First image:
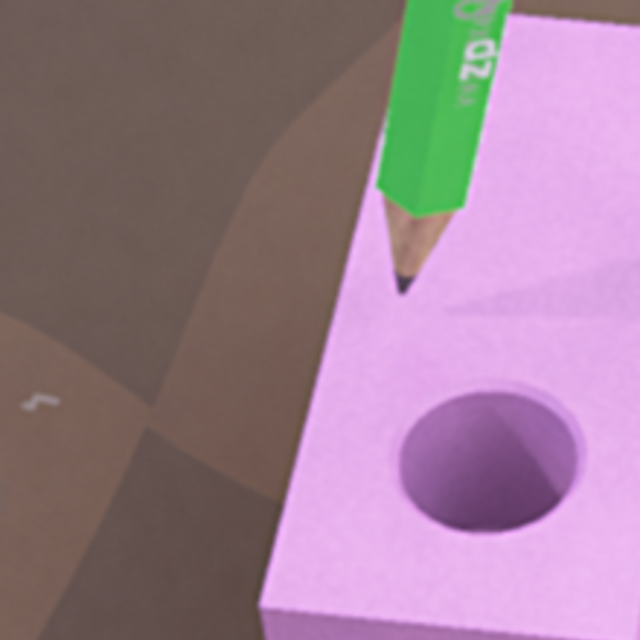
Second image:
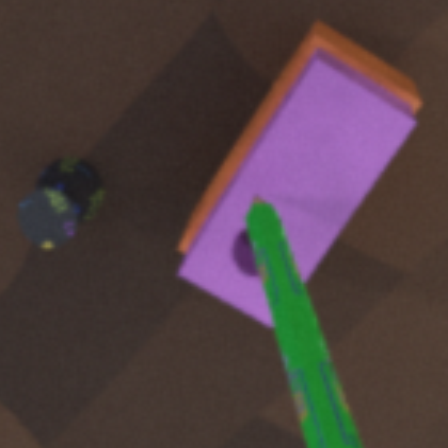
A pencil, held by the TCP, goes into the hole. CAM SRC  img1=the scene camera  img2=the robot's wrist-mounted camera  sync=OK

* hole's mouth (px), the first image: (488, 455)
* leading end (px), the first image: (401, 292)
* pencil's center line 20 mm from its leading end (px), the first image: (434, 130)
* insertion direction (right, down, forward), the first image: [-0.05, 0.61, 0.79]
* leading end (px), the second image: (255, 196)
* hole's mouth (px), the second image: (260, 252)
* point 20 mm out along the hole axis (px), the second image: (254, 280)
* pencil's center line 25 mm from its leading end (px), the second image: (267, 234)
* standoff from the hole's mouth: 3.4 mm
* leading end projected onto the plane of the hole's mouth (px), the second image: (256, 192)
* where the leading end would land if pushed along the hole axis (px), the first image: (404, 317)

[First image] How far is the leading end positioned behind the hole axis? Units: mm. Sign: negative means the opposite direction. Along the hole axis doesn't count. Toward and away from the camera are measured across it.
15.5

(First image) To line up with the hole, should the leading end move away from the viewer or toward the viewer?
toward

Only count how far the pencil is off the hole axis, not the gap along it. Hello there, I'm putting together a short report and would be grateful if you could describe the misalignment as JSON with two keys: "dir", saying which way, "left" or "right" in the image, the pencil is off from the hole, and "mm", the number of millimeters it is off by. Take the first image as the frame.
{"dir": "left", "mm": 5.9}

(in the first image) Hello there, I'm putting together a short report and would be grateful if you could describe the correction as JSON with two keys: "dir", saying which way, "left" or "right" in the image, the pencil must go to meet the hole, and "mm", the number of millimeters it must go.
{"dir": "right", "mm": 5.9}

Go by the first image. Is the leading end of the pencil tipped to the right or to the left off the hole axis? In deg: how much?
11 degrees left

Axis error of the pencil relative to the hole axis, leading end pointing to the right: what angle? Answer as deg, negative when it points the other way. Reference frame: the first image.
-11

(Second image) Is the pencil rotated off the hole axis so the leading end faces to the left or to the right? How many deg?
11 degrees left

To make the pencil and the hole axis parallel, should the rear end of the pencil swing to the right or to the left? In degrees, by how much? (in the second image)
11 degrees left

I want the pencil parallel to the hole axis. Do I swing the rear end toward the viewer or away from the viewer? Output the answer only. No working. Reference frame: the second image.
toward

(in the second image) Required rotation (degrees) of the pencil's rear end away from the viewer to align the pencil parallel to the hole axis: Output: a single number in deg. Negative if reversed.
-2
